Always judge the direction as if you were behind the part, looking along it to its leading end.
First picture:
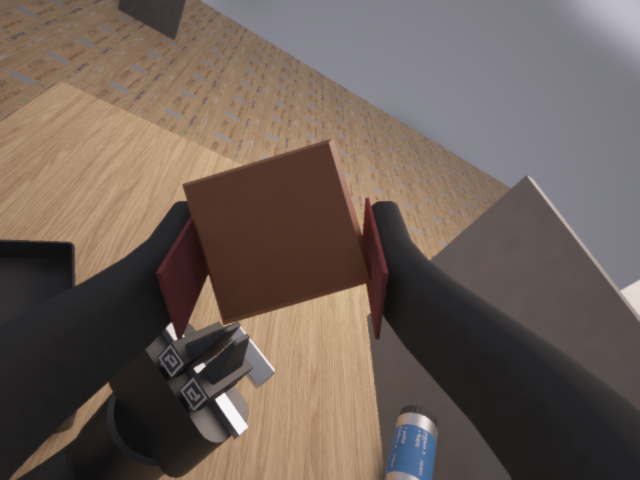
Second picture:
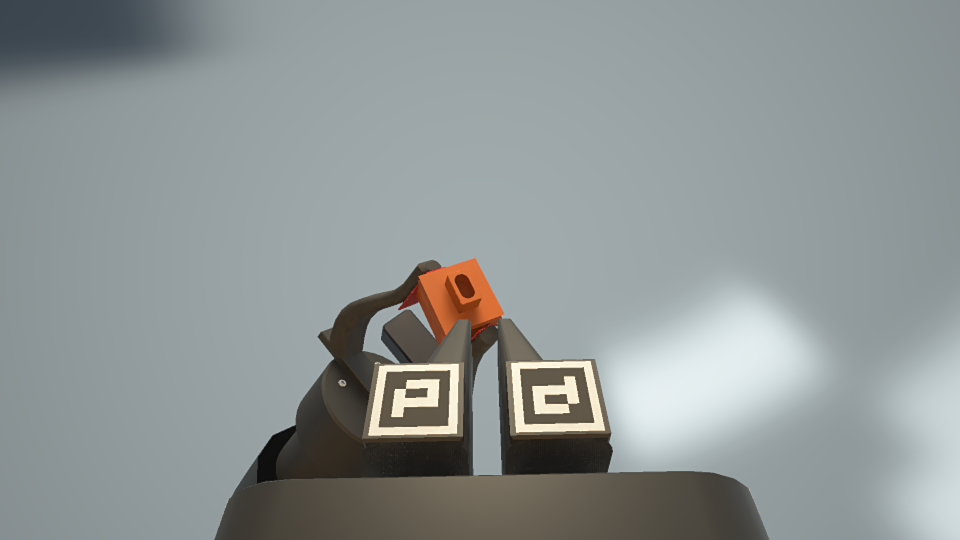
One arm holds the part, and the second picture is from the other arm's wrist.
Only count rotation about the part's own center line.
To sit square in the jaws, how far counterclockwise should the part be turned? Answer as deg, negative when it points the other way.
-16
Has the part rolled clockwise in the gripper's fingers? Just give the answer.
no
